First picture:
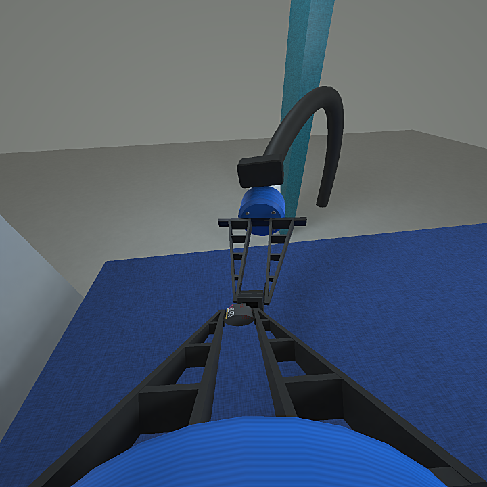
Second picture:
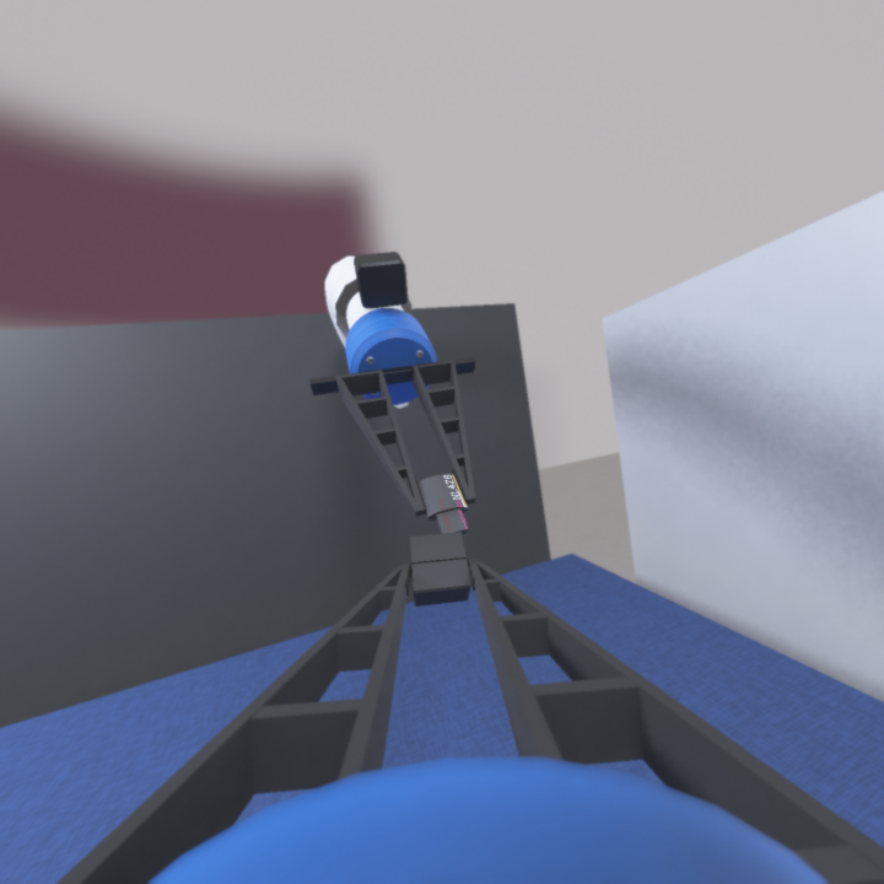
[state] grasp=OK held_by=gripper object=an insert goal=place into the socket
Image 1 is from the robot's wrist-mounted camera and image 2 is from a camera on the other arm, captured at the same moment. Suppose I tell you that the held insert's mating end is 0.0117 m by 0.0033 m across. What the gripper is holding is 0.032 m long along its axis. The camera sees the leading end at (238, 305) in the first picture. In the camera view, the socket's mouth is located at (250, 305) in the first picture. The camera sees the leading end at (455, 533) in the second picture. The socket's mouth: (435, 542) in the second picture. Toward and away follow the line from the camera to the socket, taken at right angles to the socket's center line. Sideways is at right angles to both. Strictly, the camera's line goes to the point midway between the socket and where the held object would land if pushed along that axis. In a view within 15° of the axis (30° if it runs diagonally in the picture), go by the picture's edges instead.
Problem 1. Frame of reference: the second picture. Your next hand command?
Tilt the insert's back end 9° right, pivoting on its leading end. Move the insert 9.4 mm left. Then guide it straight in.
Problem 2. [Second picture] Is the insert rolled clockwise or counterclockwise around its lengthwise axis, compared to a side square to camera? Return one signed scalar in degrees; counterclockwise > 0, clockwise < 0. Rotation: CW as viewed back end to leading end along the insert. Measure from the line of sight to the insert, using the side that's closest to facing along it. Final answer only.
+14
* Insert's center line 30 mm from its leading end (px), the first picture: (239, 319)
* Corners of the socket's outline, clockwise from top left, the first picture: (242, 302), (258, 302), (258, 307), (242, 308)
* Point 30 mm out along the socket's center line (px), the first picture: (246, 319)
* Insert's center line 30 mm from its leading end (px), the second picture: (437, 483)
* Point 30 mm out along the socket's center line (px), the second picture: (428, 488)
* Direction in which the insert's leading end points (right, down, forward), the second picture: [0.29, 0.66, -0.69]
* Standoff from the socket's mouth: 2.8 mm
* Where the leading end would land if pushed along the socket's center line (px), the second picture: (456, 539)
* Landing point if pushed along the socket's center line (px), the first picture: (239, 304)
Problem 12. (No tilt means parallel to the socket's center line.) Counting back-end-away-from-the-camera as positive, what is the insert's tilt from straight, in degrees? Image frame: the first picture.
-4 degrees
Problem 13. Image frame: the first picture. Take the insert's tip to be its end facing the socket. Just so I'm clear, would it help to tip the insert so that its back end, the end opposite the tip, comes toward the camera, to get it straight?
No
